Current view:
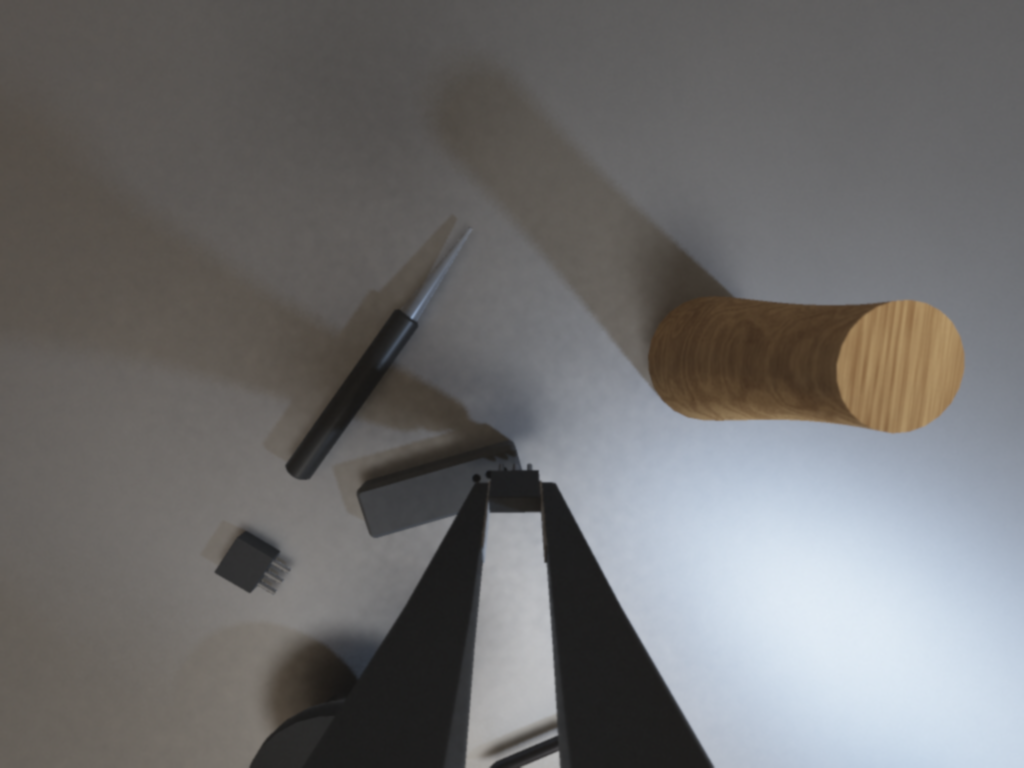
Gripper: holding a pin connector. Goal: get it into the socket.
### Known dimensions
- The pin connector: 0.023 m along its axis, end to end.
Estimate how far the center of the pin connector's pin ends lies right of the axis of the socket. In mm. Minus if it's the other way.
10

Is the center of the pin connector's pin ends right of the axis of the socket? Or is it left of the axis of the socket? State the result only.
Right

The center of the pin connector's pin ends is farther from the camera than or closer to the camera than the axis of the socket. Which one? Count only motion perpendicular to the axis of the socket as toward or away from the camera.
Closer

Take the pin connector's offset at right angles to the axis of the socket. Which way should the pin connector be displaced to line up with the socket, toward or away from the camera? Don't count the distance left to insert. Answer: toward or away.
away

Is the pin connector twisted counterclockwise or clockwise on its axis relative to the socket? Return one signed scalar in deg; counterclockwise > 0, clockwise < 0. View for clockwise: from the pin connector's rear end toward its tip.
-13.8

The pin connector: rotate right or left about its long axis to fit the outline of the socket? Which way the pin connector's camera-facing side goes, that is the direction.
Left

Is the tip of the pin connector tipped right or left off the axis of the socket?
Right

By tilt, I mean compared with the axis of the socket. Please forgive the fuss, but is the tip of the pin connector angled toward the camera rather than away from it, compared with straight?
Yes

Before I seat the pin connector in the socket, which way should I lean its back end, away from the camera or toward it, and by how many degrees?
Toward the camera, by 15.8 degrees.
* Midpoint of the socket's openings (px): (489, 474)
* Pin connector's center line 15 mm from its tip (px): (515, 490)
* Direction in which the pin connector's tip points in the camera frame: [0.03, -0.37, 0.93]
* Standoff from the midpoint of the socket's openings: 3 mm
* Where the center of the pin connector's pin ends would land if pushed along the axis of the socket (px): (514, 463)
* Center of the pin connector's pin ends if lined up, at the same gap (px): (489, 476)
